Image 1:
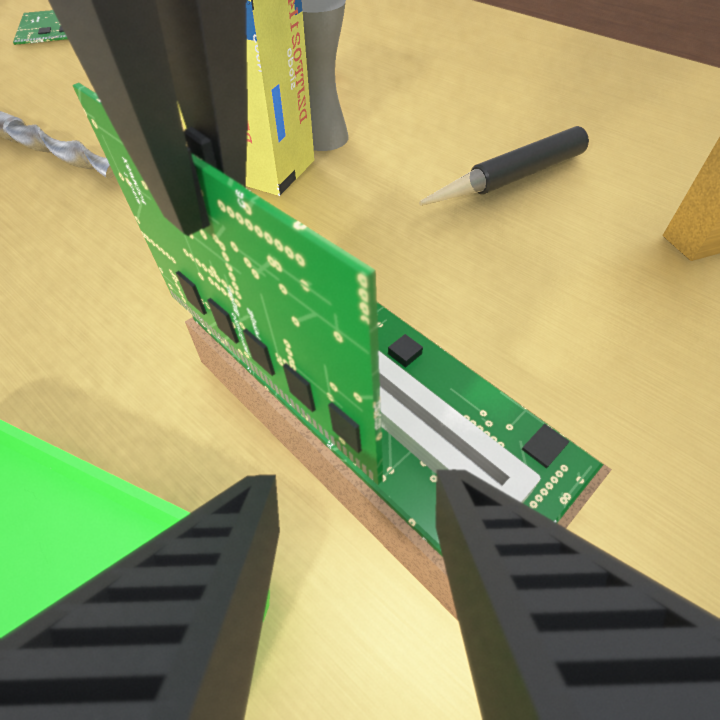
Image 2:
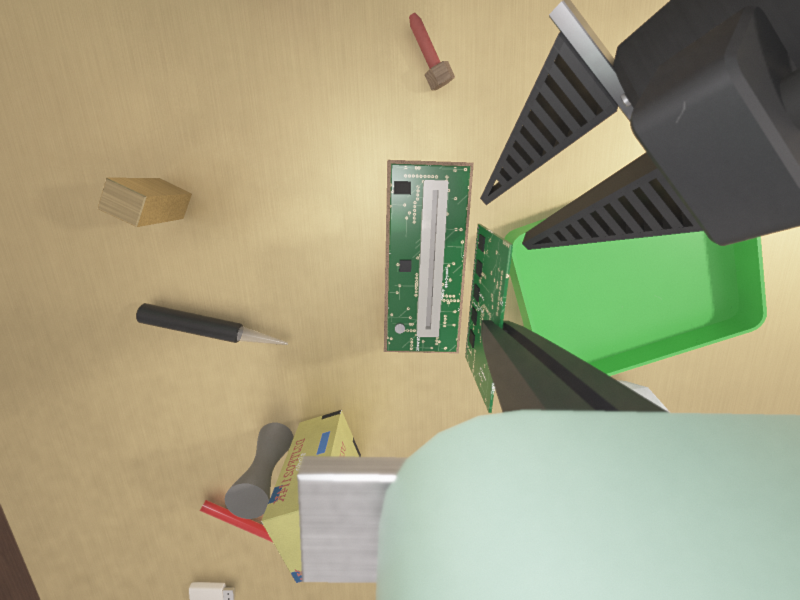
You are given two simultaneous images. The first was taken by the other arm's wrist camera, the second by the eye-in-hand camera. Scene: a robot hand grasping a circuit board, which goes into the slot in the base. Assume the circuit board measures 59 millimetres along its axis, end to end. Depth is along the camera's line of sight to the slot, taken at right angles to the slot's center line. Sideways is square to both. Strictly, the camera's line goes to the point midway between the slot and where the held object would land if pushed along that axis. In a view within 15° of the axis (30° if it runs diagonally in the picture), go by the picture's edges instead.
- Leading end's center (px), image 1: [261, 374]
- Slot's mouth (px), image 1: [375, 376]
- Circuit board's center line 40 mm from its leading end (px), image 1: [218, 248]
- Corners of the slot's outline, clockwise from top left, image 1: [272, 299], [281, 293], [509, 476], [500, 485]
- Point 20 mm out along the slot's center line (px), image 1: [377, 326]
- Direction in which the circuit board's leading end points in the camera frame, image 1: [0.05, 0.63, 0.78]
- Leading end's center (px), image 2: [472, 293]
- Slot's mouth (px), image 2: [431, 263]
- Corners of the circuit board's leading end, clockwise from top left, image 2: [477, 227], [480, 227], [467, 353], [465, 353]
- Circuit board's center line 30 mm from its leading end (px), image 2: [484, 312]
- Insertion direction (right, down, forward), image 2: [-0.02, -0.29, 0.96]
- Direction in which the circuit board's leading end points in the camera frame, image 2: [-0.04, -0.33, 0.94]
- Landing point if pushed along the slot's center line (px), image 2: [469, 290]
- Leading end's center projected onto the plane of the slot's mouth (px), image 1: [266, 392]
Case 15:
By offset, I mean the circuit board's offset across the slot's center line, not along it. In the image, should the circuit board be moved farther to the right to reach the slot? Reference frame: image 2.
No
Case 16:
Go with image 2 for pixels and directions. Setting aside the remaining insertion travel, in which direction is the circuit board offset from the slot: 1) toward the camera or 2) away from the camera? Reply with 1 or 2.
2
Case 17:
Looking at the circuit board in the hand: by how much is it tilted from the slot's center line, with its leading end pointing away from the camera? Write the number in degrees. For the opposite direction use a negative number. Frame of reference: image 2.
-3
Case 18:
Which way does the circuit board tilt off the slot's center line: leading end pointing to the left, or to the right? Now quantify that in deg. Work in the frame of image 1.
Right, 3°
